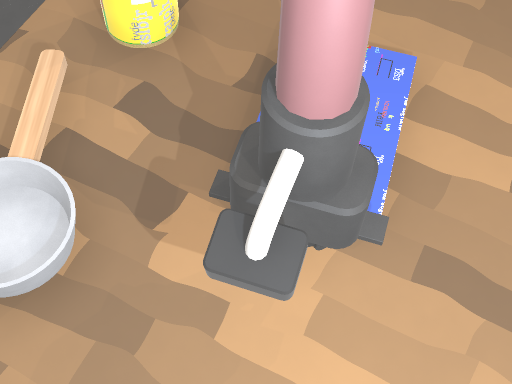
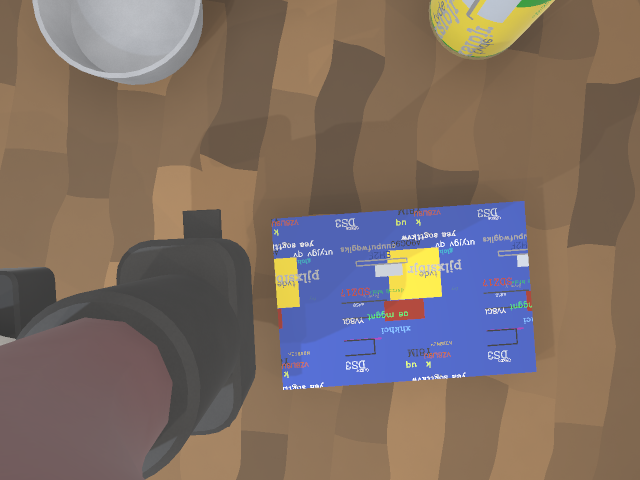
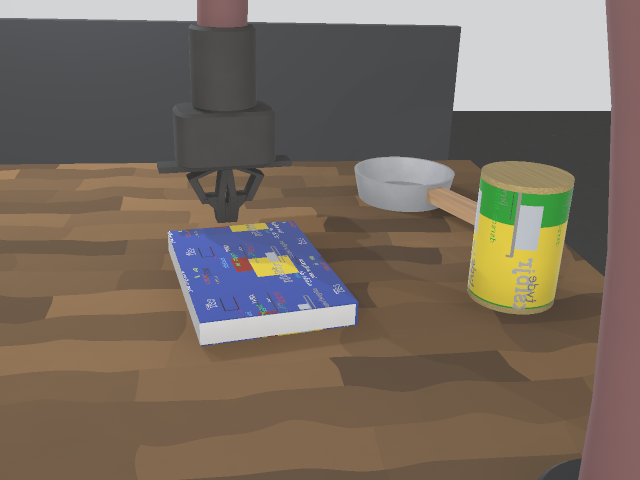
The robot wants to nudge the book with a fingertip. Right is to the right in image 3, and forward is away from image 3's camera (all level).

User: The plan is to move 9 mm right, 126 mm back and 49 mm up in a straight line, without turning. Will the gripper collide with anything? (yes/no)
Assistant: no
